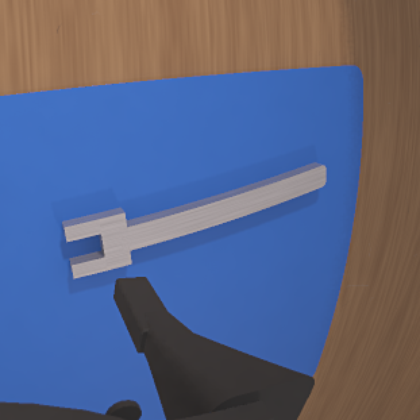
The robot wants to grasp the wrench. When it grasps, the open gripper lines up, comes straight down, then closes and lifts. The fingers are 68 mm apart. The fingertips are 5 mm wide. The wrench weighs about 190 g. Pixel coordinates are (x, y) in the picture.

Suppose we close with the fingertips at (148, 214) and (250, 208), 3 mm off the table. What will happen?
A finger hits the wrench on the way in.
